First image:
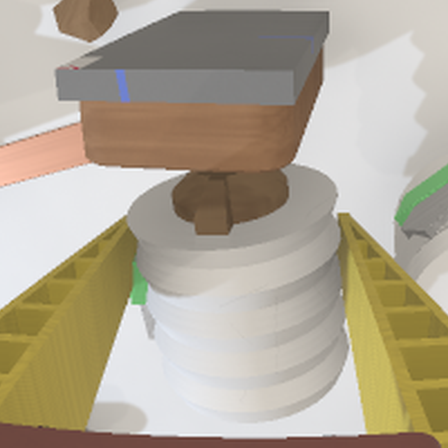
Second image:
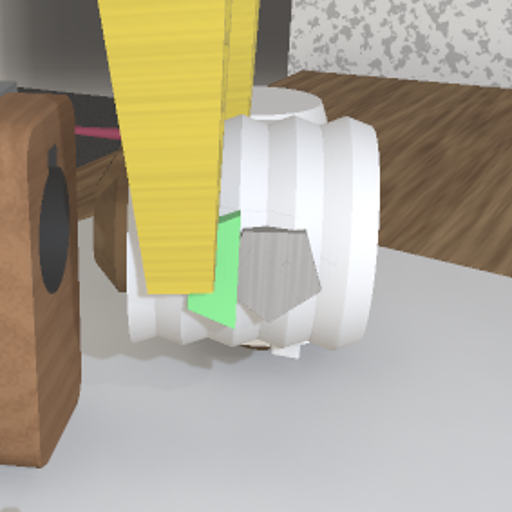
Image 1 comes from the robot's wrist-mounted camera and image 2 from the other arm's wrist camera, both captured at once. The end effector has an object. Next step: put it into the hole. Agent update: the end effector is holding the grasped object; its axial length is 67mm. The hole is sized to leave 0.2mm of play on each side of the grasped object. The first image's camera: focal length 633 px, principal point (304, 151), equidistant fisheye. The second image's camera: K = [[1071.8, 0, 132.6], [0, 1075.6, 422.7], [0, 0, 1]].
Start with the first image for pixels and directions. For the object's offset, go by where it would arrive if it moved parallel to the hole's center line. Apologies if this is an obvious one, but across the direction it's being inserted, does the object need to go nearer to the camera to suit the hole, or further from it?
further

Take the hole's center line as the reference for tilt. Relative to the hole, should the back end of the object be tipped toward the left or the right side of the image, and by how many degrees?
Toward the left side, 5 degrees

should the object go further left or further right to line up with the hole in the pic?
further left
